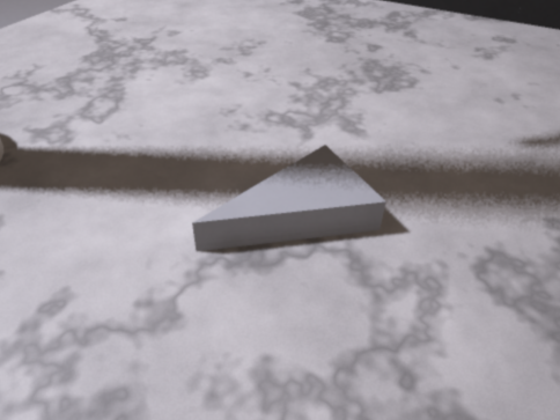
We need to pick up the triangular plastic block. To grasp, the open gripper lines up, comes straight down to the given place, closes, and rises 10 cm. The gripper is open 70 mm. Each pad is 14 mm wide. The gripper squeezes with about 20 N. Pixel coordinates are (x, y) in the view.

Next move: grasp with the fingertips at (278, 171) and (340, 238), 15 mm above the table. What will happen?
It's held firmly, and lifts cleanly.
